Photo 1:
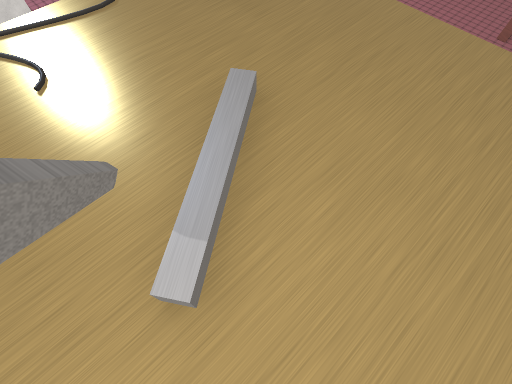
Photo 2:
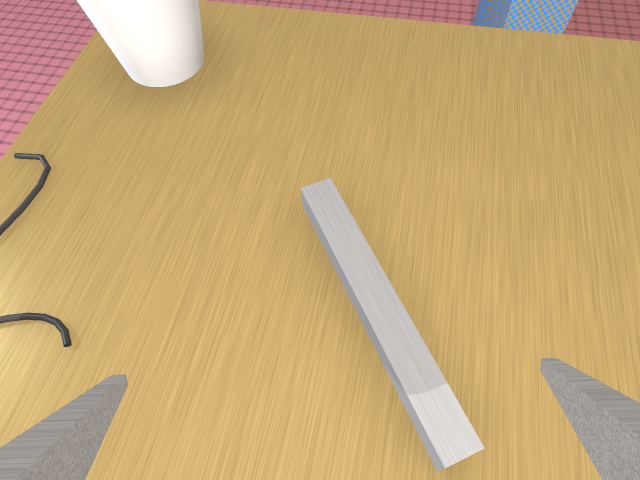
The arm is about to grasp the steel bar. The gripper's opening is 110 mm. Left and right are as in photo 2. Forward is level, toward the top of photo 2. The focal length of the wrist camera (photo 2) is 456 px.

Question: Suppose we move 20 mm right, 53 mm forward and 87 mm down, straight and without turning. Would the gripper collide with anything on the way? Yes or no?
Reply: No
